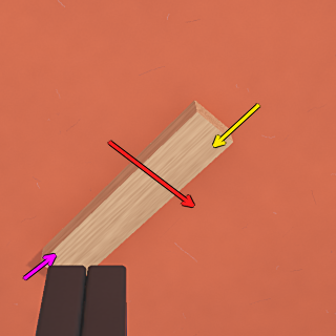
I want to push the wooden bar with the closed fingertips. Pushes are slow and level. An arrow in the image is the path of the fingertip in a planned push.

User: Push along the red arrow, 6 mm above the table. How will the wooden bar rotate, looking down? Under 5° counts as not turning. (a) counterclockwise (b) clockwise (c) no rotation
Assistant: b

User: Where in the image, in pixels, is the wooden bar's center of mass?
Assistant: (130, 199)

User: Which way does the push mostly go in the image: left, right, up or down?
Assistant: right
